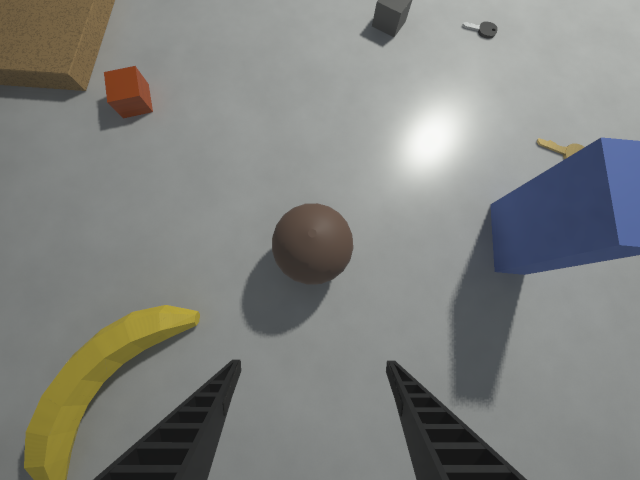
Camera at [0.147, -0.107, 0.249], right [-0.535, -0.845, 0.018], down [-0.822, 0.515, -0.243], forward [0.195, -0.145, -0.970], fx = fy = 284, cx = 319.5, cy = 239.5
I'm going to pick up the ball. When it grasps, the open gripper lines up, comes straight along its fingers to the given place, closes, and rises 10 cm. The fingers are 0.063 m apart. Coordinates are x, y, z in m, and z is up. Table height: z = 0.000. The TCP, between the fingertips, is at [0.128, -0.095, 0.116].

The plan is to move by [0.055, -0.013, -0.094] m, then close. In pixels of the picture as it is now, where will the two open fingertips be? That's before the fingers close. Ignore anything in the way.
[251, 270] and [330, 271]

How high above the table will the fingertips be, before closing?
0.022 m

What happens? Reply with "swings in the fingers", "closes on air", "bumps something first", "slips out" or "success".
bumps something first
